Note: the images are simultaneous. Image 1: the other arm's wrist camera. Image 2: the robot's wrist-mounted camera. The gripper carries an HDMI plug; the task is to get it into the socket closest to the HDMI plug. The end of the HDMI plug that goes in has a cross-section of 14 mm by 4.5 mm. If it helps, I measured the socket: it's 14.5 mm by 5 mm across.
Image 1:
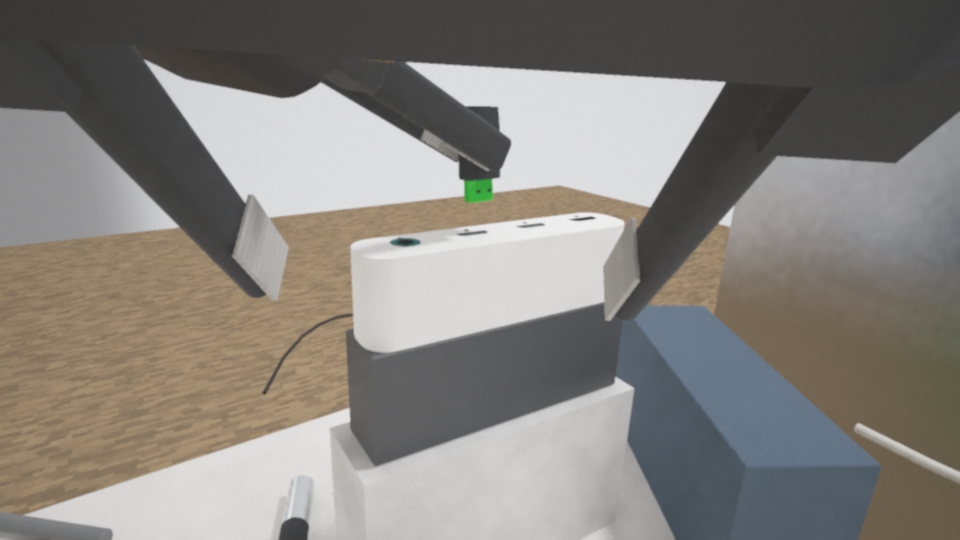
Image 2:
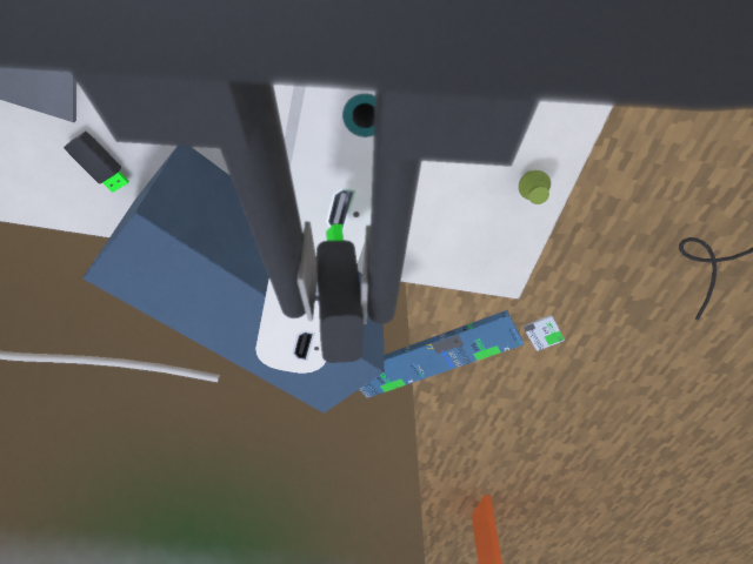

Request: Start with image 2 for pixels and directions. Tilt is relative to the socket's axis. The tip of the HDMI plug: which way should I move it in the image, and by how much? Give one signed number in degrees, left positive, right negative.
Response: -6°

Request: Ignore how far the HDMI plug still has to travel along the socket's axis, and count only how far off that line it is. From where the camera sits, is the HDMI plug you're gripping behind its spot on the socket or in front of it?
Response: Behind

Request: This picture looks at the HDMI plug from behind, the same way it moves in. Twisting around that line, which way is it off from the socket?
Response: Counterclockwise.

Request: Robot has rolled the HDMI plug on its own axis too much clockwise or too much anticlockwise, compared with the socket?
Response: anticlockwise
